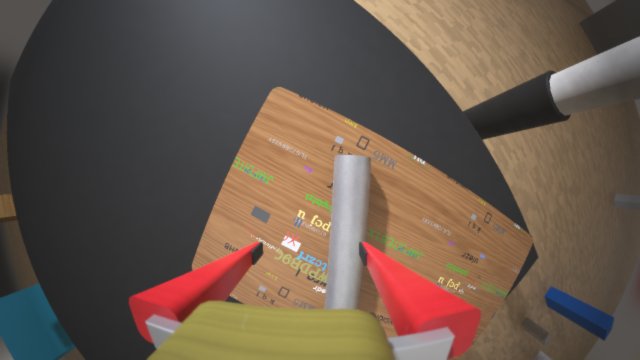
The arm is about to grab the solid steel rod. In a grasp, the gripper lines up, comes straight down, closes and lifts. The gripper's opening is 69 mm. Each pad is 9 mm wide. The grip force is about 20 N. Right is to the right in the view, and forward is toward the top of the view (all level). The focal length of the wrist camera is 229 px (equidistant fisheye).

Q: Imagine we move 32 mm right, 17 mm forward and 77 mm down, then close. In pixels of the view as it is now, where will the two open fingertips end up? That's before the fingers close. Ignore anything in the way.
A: (312, 210) and (378, 209)

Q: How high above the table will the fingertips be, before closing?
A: 7 mm

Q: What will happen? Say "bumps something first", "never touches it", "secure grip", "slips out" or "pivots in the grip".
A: pivots in the grip
